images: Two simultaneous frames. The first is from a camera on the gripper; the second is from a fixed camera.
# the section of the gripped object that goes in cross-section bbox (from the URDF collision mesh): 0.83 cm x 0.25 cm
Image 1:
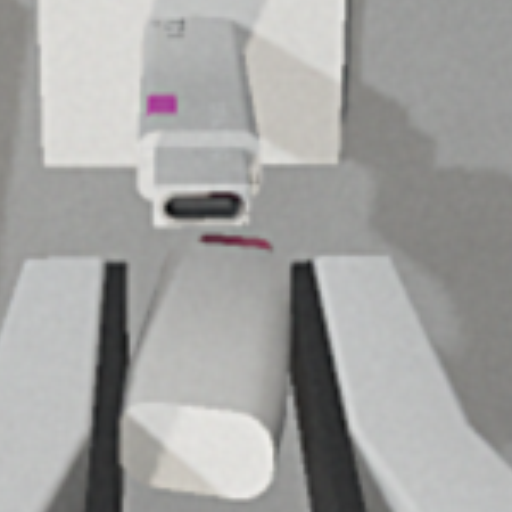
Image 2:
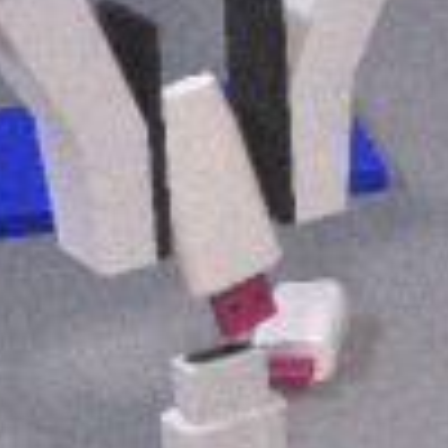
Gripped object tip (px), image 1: x=235, y=245
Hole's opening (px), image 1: x=201, y=207
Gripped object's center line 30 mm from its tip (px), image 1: x=198, y=429
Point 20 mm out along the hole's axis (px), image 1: x=210, y=342
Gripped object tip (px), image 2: x=250, y=325
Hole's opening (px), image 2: x=219, y=352
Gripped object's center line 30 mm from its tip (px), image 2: x=175, y=110
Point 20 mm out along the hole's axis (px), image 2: x=206, y=208
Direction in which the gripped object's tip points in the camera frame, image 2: [0.28, 0.91, 0.31]
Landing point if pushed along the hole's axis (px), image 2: x=252, y=350
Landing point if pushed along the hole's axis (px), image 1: x=233, y=224

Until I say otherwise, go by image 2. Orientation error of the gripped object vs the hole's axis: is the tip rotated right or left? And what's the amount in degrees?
Right, 14°

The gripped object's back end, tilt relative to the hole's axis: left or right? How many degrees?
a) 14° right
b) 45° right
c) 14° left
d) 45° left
c

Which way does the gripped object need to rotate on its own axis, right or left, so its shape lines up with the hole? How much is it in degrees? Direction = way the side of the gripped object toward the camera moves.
0°

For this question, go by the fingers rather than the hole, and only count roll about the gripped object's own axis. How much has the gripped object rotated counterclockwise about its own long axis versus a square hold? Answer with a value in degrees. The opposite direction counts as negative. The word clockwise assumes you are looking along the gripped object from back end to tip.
-1

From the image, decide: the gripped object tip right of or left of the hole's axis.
Right

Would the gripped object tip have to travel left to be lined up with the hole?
Yes

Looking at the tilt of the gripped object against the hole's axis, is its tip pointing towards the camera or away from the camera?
Towards

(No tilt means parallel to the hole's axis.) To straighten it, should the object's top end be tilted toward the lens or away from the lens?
Toward the lens, 5 degrees.

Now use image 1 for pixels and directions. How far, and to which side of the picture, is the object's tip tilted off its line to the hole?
9° to the right
